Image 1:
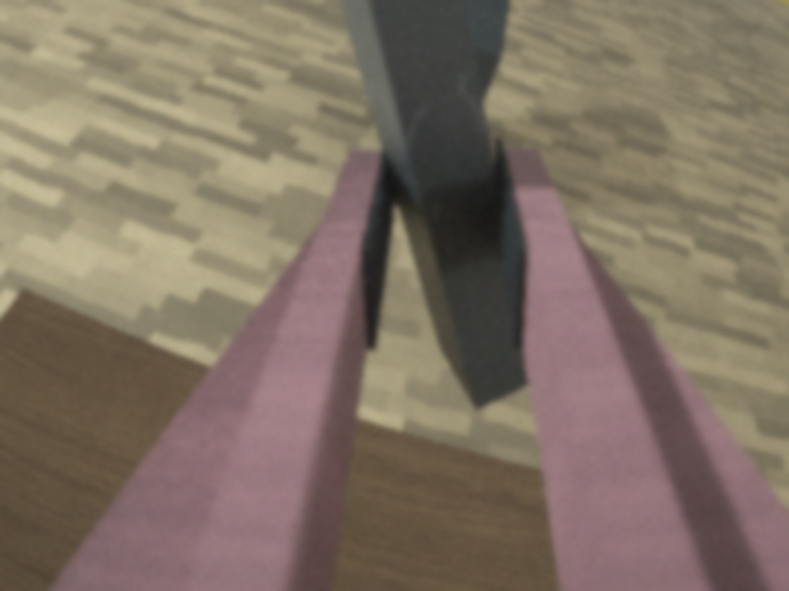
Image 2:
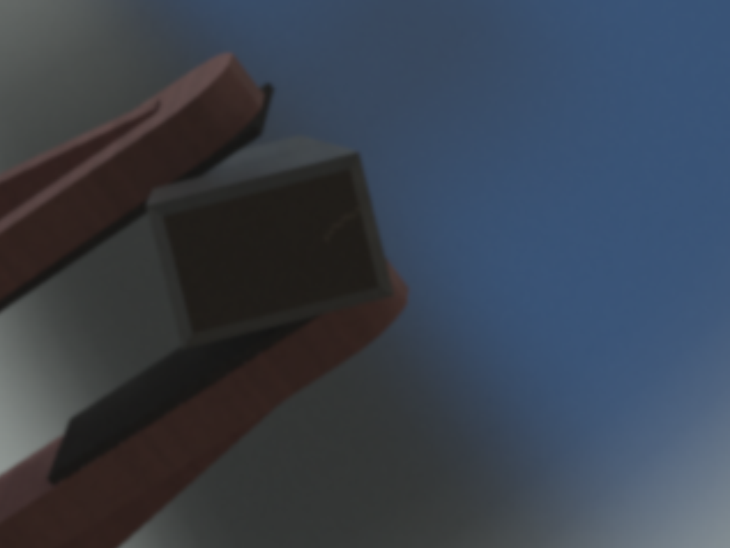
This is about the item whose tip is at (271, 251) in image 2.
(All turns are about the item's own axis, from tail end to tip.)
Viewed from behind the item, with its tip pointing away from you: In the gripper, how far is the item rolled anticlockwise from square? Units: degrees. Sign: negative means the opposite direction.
23
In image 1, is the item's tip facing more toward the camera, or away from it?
away
